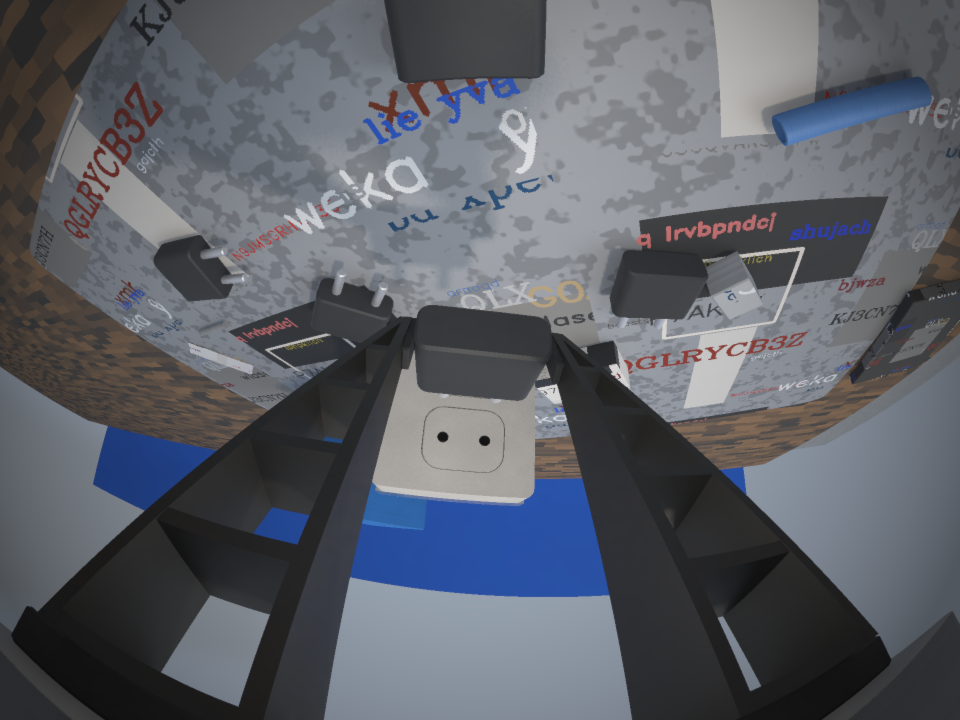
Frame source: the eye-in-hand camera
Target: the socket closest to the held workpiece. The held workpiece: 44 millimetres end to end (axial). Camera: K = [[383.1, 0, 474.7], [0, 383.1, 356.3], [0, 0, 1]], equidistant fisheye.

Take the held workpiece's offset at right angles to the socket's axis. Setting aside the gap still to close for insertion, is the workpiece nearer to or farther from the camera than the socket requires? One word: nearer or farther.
farther
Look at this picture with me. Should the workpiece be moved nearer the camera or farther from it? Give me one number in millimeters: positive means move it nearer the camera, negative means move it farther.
+5 mm
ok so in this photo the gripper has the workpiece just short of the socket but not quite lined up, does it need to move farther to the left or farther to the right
farther to the right
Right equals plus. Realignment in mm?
2 mm
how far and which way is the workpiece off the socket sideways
2 mm left
